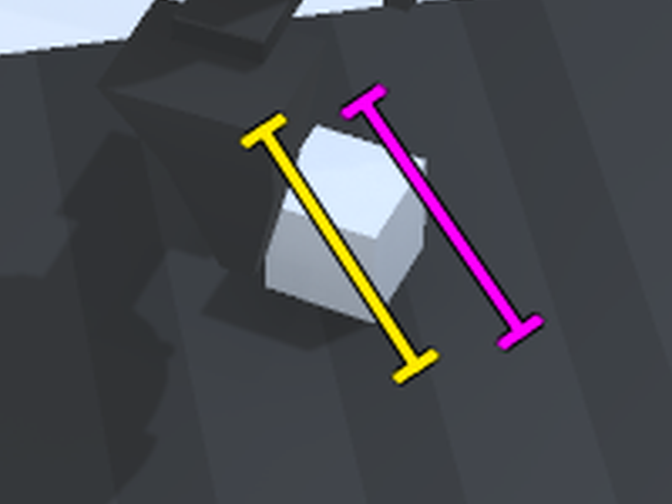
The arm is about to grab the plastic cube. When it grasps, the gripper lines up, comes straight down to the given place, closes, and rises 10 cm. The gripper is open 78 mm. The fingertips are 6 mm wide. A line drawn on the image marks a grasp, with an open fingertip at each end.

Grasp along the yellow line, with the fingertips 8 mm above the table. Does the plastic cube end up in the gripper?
Yes
